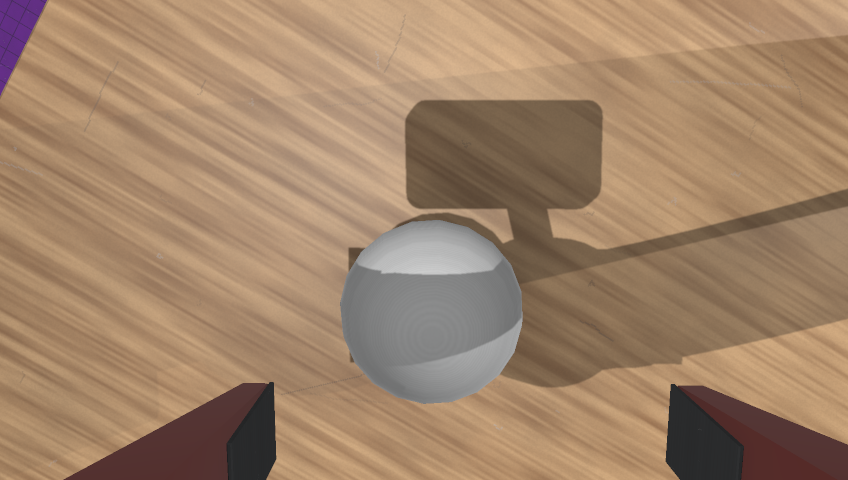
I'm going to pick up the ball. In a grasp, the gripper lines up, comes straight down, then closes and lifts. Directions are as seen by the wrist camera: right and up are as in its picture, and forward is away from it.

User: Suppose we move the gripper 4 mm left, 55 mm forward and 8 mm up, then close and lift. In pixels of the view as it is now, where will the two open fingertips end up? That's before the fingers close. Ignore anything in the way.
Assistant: (310, 338) and (578, 339)

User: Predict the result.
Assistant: It slips out as the fingers close.

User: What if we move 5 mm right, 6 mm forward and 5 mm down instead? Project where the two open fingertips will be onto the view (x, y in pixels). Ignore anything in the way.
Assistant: (305, 433) and (679, 435)

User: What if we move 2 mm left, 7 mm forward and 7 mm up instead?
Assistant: (275, 379) and (647, 381)

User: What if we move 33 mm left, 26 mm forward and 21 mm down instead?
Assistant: (172, 471) and (495, 472)
